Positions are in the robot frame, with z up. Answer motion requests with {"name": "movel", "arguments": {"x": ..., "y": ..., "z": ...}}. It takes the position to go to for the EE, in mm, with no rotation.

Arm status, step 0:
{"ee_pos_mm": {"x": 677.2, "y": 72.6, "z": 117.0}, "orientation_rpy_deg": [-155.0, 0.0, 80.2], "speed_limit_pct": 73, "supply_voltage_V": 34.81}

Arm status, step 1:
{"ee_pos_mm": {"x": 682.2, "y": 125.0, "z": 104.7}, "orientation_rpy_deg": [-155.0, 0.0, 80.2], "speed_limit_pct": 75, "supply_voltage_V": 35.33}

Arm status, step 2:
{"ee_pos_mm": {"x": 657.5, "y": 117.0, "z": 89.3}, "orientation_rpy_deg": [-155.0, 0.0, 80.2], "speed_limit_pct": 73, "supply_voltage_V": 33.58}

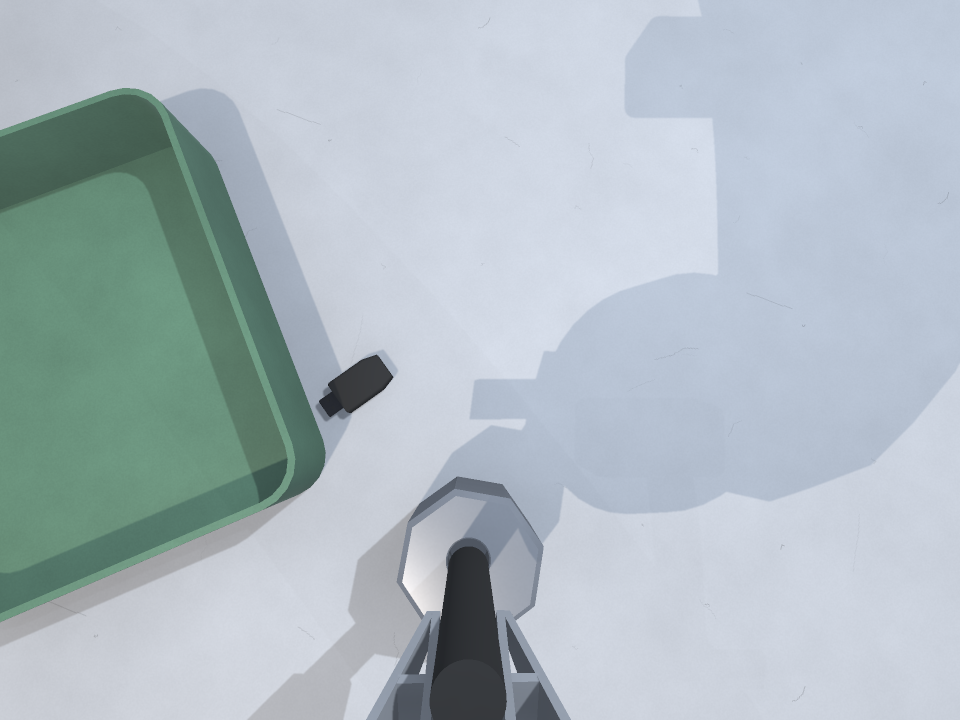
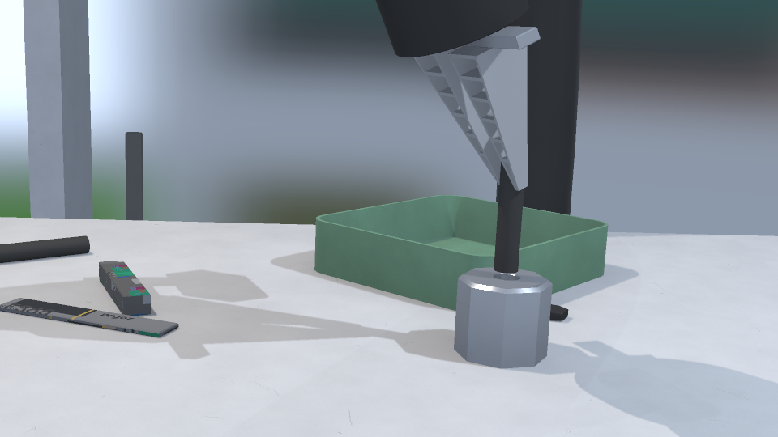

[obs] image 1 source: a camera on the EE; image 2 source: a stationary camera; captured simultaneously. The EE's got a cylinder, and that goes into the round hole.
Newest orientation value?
[-155.0, 0.0, 80.2]
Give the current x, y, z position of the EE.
{"x": 657.5, "y": 117.0, "z": 89.3}
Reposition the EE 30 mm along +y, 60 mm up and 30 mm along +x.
{"name": "movel", "arguments": {"x": 687.5, "y": 147.0, "z": 149.3}}
